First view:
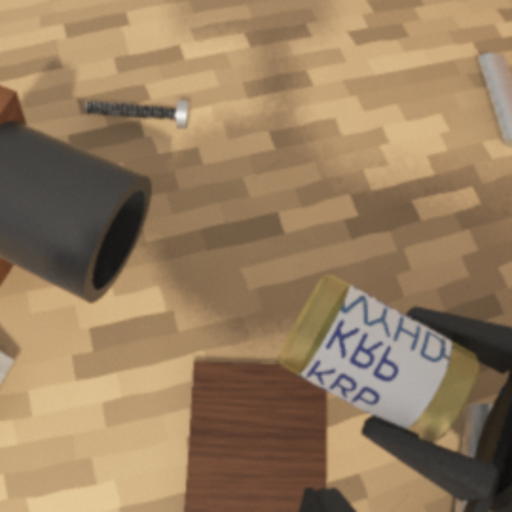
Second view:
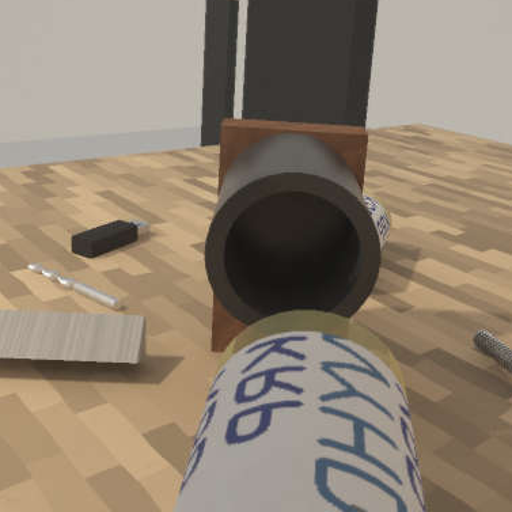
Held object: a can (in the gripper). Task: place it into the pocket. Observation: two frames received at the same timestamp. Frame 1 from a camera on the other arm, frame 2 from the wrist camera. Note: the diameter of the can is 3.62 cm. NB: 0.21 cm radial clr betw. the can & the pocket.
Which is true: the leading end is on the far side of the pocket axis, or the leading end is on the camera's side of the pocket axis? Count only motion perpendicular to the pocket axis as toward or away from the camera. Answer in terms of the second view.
Camera's side
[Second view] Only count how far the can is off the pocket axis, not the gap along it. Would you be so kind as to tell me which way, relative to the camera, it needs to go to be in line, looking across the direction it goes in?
Away from the camera
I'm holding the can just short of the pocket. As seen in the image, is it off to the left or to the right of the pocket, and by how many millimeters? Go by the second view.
To the right, 1.8 mm
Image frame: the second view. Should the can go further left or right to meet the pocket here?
left
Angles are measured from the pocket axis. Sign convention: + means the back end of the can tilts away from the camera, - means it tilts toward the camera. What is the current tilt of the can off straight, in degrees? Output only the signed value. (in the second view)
+2
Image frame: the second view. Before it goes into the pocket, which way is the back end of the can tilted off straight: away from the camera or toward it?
The back end is tilted 2° away from the camera.
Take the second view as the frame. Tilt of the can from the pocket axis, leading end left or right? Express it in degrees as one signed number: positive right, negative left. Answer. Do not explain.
5
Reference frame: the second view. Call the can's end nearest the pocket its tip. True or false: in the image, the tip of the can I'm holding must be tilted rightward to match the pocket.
False
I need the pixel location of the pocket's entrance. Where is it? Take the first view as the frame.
[119, 240]
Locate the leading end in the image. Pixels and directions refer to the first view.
[300, 316]
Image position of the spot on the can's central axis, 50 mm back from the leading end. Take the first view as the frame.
[420, 382]
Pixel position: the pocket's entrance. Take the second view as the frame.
[292, 257]
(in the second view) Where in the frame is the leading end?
[308, 390]
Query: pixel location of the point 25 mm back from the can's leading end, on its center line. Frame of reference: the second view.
[302, 483]
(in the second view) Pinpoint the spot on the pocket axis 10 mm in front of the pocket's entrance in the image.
[293, 271]
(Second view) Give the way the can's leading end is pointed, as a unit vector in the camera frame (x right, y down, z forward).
[0.09, -0.30, 0.95]
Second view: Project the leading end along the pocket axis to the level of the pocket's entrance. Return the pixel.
[298, 254]
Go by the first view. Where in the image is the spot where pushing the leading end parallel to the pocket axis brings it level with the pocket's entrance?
[121, 235]
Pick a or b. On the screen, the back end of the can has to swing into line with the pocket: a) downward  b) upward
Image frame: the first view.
b
